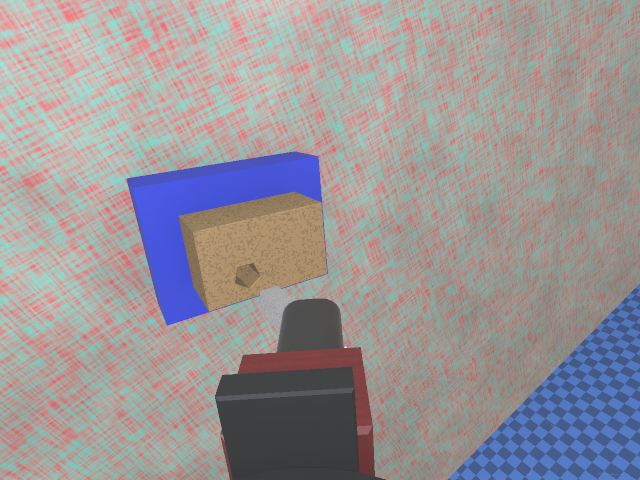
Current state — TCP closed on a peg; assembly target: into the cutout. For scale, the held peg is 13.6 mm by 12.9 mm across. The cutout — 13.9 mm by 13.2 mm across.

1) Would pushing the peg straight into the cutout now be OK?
Yes. It's lined up and straight, so guide it straight in.
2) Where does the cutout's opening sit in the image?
(247, 276)
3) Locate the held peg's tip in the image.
(269, 298)
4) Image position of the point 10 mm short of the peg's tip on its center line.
(278, 307)
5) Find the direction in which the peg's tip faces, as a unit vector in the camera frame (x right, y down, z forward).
[-0.50, -0.27, 0.82]
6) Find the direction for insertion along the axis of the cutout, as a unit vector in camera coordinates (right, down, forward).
[-0.49, -0.27, 0.83]
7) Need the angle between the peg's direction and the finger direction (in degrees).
30.1°
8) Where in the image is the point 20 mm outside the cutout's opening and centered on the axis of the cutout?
(261, 290)
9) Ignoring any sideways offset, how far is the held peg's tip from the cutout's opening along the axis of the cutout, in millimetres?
30 mm
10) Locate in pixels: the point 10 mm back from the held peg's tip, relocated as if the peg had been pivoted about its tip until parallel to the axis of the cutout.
(278, 307)
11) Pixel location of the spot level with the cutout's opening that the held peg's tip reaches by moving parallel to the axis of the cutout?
(247, 276)
